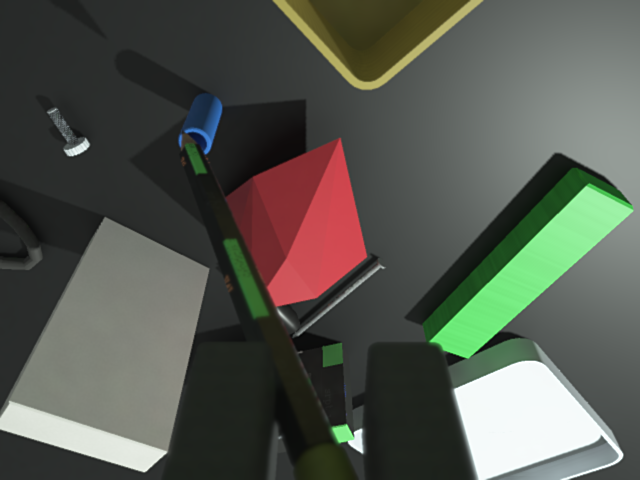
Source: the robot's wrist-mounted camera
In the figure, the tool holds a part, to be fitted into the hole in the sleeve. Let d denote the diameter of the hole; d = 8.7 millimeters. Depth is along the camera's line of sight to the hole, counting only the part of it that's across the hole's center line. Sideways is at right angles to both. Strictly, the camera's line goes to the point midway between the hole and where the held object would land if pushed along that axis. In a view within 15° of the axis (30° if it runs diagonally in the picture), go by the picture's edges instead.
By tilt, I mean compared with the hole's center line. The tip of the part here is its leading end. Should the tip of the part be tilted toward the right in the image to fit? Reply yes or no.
yes

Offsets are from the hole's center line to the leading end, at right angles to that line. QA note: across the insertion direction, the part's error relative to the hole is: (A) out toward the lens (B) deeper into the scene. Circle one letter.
A

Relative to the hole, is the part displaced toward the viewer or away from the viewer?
Toward the viewer

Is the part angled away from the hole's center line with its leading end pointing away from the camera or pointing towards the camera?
away

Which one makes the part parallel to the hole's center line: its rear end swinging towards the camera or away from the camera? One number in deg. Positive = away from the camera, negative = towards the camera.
14

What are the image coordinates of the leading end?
(182,131)

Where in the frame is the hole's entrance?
(194,142)

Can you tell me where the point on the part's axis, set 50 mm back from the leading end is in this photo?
(211,201)

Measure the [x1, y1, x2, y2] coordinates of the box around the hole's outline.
[182, 131, 207, 153]

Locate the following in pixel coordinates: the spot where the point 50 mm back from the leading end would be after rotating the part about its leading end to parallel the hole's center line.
(145,222)

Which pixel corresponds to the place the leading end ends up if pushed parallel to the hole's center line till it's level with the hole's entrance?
(185,125)
